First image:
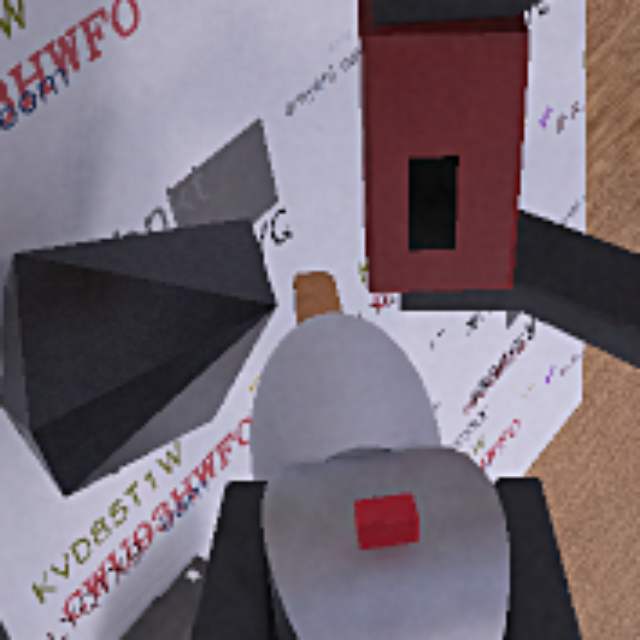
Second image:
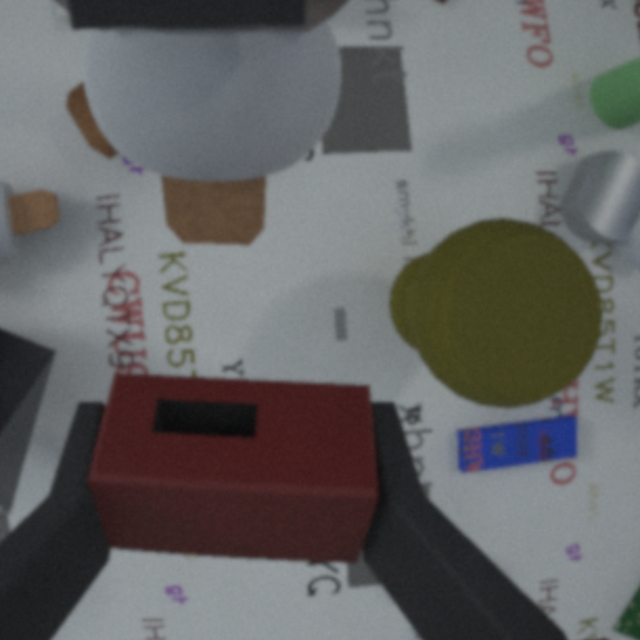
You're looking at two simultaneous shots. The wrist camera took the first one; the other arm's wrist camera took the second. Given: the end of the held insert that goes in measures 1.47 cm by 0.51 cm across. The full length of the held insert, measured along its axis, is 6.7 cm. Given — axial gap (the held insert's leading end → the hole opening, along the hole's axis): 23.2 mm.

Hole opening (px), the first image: [432, 204]
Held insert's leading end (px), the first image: [311, 303]
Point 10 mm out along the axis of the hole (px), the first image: [438, 244]
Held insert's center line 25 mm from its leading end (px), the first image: [341, 436]
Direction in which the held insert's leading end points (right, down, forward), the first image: [-0.17, -0.69, 0.70]
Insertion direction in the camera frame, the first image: [-0.04, -0.71, 0.71]
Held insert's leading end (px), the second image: [217, 236]
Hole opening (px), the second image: [205, 418]
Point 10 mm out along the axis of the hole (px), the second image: [203, 376]
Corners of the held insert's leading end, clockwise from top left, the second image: [185, 227], [250, 229], [249, 245], [183, 243]
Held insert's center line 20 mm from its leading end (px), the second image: [213, 131]
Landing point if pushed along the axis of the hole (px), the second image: [220, 341]
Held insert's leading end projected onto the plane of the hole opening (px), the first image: [311, 203]
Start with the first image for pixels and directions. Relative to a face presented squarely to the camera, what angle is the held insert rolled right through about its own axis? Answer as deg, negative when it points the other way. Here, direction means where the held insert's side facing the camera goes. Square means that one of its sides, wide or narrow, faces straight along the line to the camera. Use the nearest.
+7
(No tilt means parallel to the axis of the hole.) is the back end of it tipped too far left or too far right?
right
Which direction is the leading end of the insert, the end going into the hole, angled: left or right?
left
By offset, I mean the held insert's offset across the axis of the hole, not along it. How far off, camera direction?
1.6 mm too close to the camera.
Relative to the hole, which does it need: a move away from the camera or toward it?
away
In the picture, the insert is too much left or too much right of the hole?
Too much left
